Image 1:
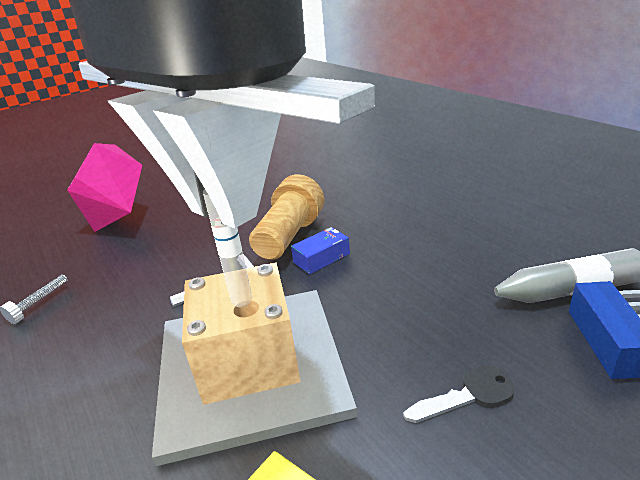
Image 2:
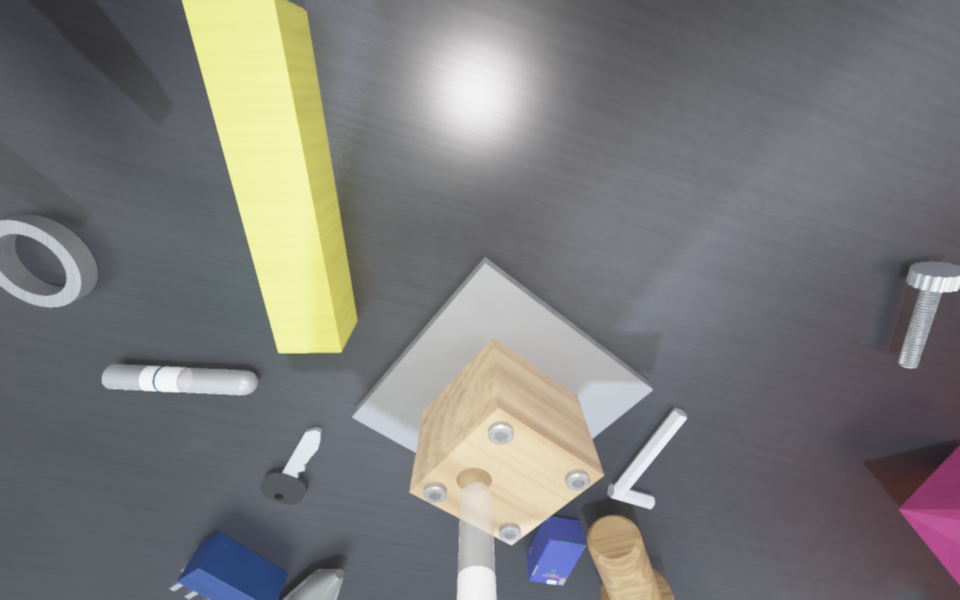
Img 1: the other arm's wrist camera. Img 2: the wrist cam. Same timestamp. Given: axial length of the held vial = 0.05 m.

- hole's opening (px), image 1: (246, 308)
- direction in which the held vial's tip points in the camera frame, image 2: [-0.01, -0.45, 0.89]
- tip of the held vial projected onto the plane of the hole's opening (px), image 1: (244, 309)
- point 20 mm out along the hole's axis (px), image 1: (236, 267)
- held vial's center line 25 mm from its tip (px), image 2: (476, 577)
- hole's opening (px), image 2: (474, 480)
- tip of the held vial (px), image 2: (475, 485)
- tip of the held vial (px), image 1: (243, 304)
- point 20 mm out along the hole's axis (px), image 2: (473, 548)
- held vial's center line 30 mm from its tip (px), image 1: (227, 240)

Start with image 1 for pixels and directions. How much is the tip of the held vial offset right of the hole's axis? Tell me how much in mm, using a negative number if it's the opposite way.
-1
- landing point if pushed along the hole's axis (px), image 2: (475, 478)
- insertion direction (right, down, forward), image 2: [0.00, -0.45, 0.89]

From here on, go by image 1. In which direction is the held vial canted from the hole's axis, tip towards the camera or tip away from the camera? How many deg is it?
towards, 0.4°

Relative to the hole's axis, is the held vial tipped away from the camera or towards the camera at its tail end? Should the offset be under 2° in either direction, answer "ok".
ok

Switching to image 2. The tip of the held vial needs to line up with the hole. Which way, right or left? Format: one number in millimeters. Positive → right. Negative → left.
-1
